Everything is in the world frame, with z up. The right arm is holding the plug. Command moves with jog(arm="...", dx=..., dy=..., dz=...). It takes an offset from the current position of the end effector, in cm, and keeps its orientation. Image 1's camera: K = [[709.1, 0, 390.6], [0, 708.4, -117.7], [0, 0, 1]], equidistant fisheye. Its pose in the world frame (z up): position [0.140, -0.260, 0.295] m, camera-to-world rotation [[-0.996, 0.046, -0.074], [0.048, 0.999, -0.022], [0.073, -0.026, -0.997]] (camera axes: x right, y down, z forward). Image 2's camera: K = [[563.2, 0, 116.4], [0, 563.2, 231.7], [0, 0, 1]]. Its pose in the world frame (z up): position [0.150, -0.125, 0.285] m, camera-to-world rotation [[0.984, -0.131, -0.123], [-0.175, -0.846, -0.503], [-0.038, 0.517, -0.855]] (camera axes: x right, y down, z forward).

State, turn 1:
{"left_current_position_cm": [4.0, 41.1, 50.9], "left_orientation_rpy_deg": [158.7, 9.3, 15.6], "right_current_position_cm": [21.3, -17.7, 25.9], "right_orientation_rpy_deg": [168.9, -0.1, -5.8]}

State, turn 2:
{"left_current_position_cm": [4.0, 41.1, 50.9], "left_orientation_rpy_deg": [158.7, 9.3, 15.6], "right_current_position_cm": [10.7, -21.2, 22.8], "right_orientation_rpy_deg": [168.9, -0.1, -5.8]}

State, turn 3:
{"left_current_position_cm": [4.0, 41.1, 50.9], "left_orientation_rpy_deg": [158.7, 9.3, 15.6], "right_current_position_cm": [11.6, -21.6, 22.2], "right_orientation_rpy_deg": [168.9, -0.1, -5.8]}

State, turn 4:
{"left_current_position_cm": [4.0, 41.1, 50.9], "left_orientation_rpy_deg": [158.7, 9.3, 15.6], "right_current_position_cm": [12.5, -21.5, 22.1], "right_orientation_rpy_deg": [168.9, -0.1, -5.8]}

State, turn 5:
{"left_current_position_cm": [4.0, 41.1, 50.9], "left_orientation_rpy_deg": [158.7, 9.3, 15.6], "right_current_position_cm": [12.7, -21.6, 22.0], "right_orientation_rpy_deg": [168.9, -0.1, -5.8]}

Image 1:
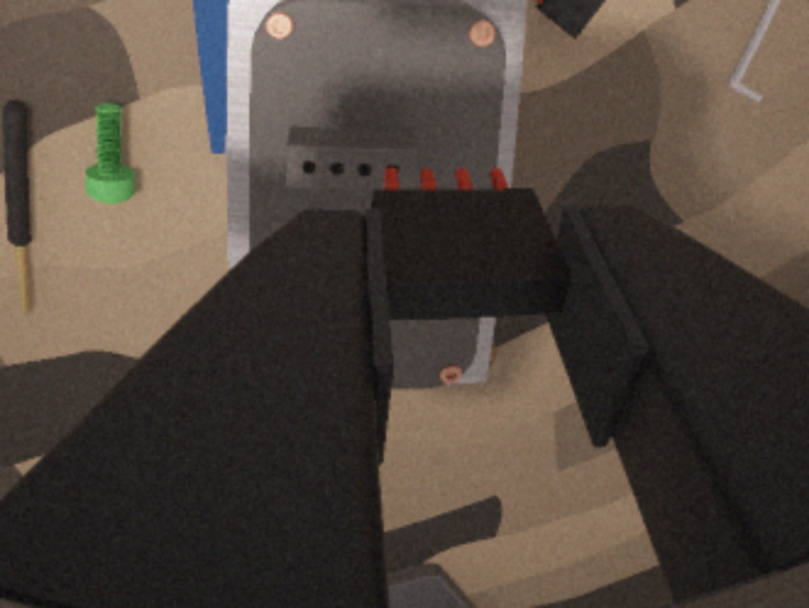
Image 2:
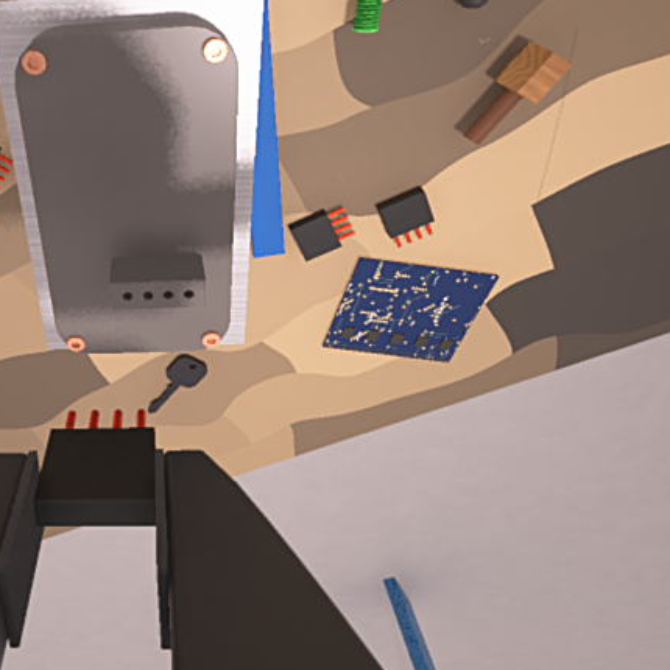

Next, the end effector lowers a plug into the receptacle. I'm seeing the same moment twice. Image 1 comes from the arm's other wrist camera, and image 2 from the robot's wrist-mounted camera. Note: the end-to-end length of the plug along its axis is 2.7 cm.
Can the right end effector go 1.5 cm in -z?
jog(arm="right", dx=0.0, dy=0.0, dz=-1.5)
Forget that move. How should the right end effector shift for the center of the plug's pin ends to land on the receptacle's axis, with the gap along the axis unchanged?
jog(arm="right", dx=1.3, dy=0.9, dz=0.0)
